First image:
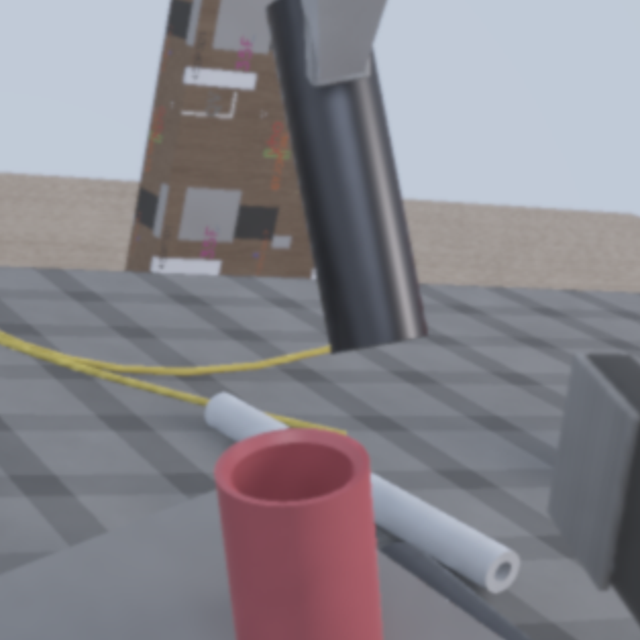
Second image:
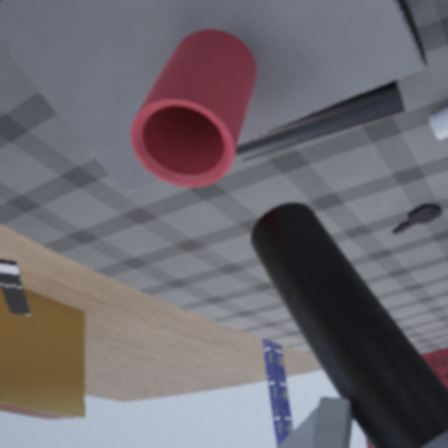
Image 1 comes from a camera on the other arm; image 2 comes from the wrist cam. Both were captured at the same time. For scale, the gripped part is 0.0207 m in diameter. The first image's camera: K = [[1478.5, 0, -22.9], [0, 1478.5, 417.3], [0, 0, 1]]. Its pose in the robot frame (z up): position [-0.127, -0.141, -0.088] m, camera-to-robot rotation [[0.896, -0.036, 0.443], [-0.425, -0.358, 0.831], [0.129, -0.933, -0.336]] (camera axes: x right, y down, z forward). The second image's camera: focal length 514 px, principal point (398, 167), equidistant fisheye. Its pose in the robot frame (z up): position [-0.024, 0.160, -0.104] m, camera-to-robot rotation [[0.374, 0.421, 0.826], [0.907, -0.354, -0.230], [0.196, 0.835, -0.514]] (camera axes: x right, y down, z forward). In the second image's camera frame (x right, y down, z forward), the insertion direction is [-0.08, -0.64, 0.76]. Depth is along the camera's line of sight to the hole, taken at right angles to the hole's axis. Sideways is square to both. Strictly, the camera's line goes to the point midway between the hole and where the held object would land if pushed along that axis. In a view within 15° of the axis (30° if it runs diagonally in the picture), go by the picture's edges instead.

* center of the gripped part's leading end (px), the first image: (379, 345)
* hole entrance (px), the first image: (291, 465)
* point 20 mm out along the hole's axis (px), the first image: (282, 377)
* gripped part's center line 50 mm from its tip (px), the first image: (335, 116)
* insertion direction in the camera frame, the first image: [0.18, 0.87, 0.45]
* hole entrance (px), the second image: (181, 145)
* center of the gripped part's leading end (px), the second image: (284, 231)
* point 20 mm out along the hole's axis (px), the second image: (162, 195)
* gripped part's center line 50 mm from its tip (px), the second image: (371, 364)
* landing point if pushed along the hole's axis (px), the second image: (286, 207)
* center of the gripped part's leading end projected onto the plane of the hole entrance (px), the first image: (382, 385)

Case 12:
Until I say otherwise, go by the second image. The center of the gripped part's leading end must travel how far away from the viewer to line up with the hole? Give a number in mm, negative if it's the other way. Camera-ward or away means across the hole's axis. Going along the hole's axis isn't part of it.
-13

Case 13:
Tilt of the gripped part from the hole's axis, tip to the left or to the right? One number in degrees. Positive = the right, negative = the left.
-25

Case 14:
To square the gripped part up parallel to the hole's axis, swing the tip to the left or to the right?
right

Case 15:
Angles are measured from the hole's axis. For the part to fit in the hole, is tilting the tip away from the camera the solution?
No

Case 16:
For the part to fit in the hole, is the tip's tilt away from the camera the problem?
Yes

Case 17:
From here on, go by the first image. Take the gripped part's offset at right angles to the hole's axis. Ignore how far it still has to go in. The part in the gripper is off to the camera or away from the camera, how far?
Away from the camera, 31 mm.
